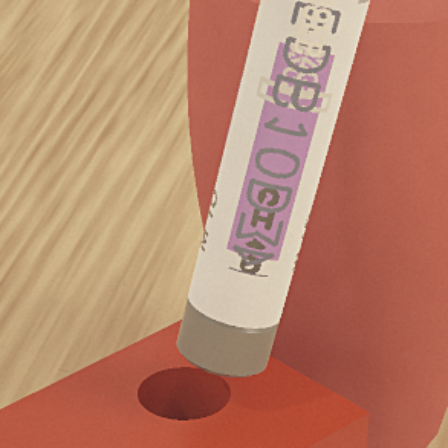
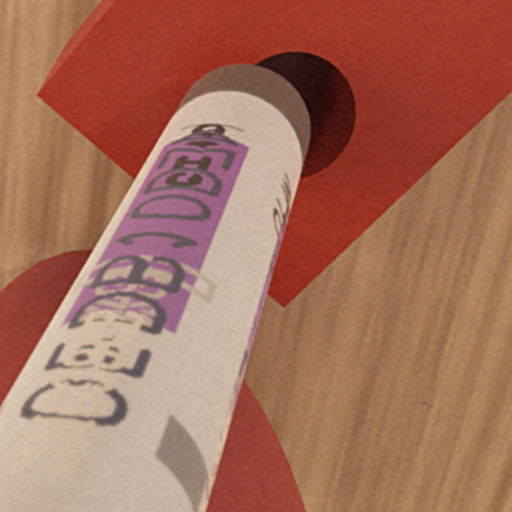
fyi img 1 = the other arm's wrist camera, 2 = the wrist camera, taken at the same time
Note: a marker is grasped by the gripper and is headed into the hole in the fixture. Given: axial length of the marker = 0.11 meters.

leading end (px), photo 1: (220,357)
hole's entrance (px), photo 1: (184,393)
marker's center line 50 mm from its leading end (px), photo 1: (287,105)
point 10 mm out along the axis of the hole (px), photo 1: (183,349)
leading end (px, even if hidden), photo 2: (244,127)
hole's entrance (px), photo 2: (290,117)
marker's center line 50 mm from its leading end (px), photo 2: (158,326)
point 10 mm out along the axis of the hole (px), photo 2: (298,135)
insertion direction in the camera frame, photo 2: [0.04, -0.44, 0.90]
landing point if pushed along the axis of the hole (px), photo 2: (240,110)
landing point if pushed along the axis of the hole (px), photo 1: (220,397)
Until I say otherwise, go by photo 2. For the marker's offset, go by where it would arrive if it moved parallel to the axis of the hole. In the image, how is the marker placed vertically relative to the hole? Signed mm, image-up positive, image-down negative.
+0.9 mm
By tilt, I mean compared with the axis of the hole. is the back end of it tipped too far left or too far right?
left
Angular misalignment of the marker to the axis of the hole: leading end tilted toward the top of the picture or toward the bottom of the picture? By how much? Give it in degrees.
up, 8°
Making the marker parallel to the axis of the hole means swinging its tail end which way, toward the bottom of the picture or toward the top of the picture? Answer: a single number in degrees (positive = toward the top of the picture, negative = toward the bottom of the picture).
+8
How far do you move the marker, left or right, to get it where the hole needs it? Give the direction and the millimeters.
7.2 mm right
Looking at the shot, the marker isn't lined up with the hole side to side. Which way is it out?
Left
